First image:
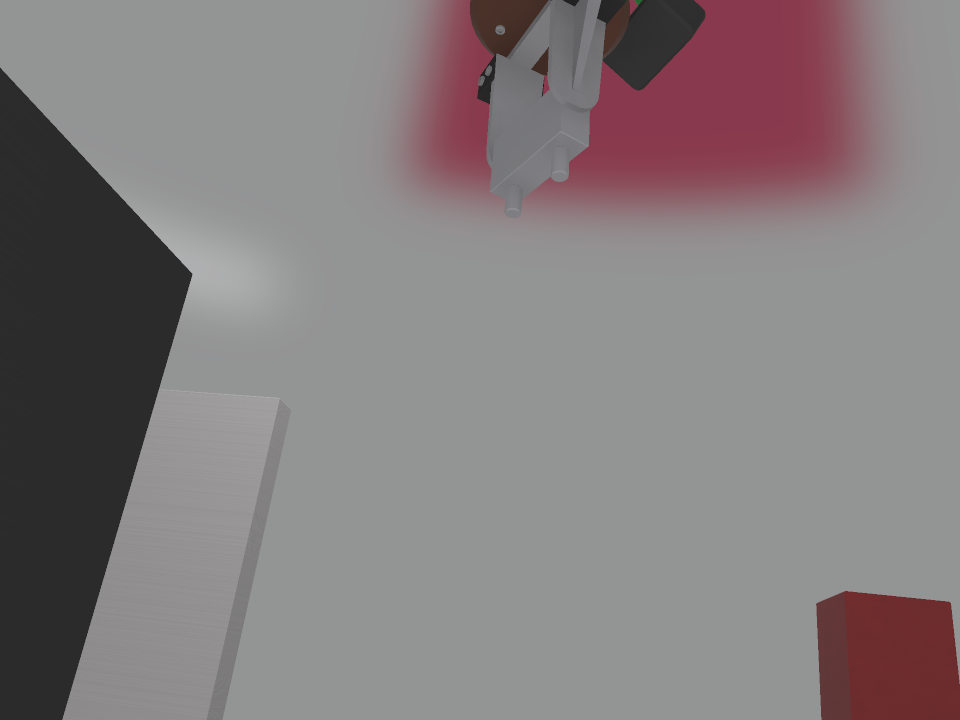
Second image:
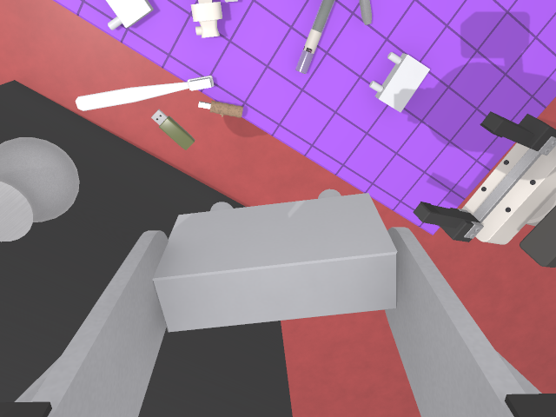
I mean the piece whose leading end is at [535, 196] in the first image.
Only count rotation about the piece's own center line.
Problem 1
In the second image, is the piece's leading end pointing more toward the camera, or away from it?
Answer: Away
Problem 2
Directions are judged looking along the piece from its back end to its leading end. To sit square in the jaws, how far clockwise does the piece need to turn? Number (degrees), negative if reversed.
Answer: 6
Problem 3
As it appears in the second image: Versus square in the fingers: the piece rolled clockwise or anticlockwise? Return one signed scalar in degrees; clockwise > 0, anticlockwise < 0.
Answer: -6
